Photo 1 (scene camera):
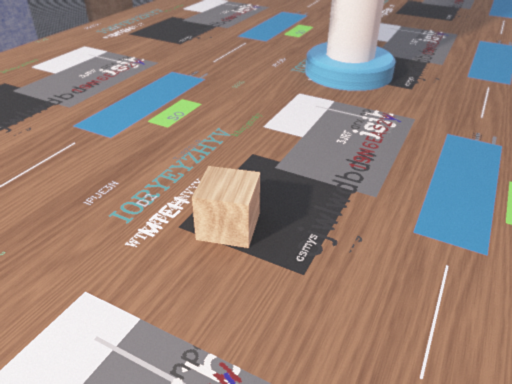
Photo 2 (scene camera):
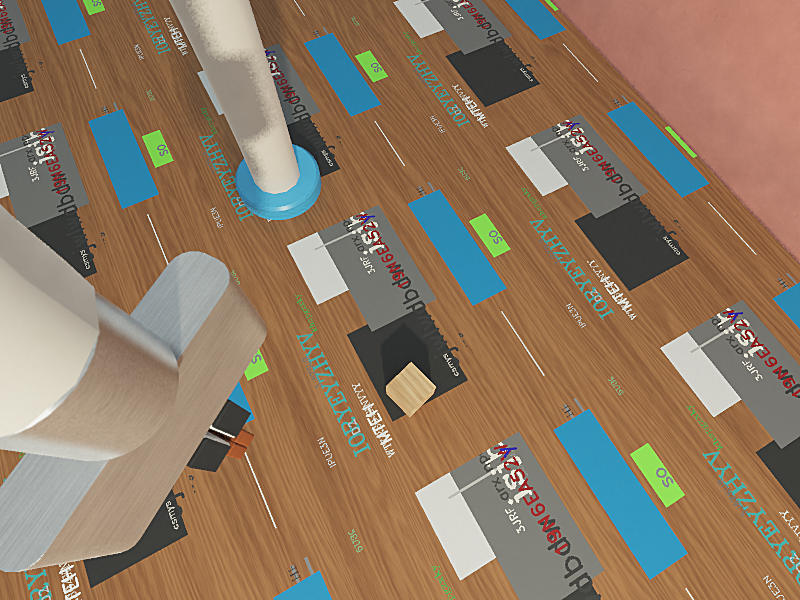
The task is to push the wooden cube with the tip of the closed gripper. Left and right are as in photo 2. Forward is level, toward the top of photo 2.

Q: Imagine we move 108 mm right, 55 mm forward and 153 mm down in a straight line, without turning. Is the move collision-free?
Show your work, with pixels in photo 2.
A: Path of the gripper's tip: (229, 437) to (406, 396)
Height above the table: 160 mm to 6 mm
After 164 mm, a finger hits the wooden cube at (401, 402).
Answer: No
